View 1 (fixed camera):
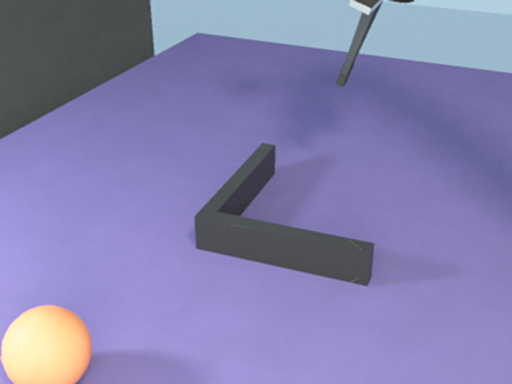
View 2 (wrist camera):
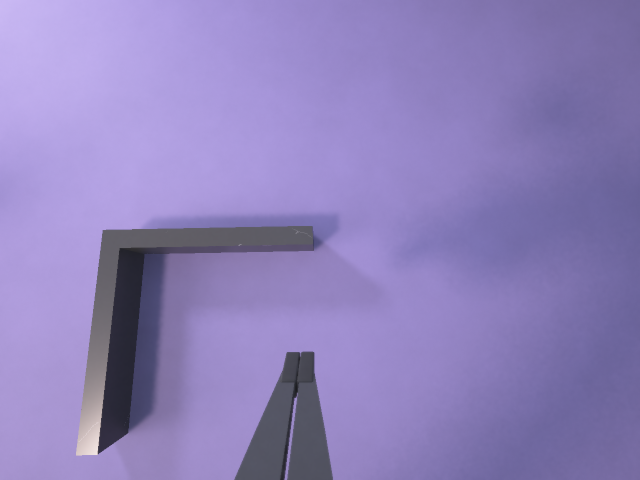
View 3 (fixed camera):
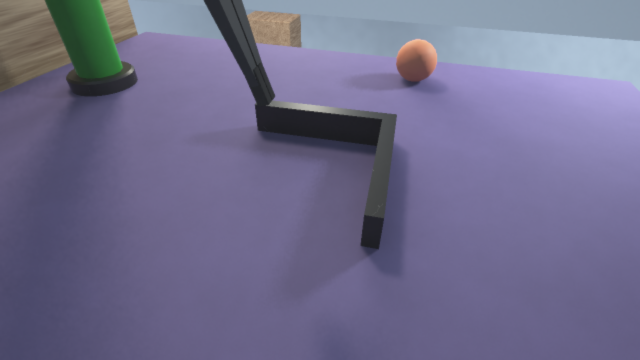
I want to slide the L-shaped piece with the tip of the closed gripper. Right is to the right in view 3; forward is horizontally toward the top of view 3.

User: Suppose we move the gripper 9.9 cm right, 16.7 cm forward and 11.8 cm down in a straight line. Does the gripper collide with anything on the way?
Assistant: Yes
